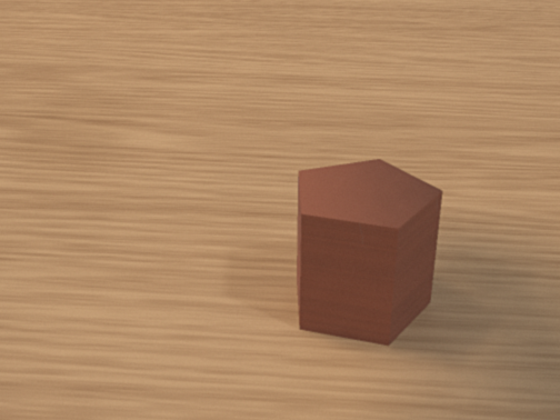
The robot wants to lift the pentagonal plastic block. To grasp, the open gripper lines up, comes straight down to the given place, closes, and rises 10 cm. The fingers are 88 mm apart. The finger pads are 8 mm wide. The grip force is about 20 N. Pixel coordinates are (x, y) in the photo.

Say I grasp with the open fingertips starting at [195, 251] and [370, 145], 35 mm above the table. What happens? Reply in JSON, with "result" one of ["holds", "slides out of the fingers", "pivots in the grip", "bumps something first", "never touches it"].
{"result": "slides out of the fingers"}
